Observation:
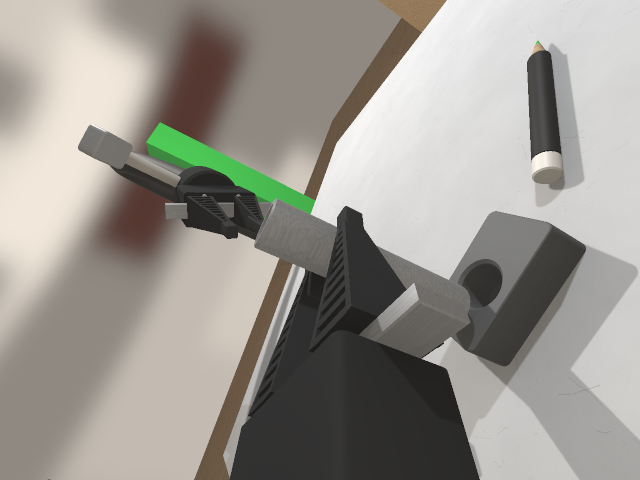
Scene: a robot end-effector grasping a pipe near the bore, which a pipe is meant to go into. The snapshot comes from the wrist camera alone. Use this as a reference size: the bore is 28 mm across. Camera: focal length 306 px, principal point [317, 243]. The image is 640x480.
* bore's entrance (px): [477, 284]
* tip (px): [451, 306]
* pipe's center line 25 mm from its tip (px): [416, 290]
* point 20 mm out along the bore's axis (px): [451, 270]
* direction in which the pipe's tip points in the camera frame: [0.88, 0.40, 0.25]
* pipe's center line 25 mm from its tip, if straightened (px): [417, 290]
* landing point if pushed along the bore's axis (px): [465, 312]
